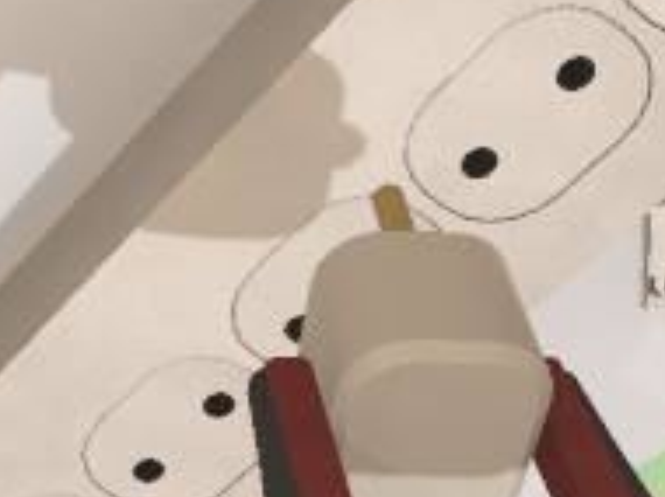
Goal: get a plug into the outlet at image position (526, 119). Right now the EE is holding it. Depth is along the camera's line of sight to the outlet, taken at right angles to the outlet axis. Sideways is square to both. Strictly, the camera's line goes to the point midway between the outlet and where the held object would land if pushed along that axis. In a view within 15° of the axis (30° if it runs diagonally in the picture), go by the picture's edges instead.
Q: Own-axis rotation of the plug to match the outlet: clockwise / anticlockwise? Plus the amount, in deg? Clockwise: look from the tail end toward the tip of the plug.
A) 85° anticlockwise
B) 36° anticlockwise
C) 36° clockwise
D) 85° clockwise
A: C
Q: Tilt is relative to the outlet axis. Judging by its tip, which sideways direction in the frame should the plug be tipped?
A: Left
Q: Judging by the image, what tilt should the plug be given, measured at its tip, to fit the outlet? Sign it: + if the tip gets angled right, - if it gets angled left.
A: -4°
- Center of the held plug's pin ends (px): (375,250)
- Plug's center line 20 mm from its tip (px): (400,338)
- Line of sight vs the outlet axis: 35°
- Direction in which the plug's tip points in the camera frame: [0.05, -0.63, 0.77]
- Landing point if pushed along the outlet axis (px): (341,167)
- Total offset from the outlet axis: 28.2 mm
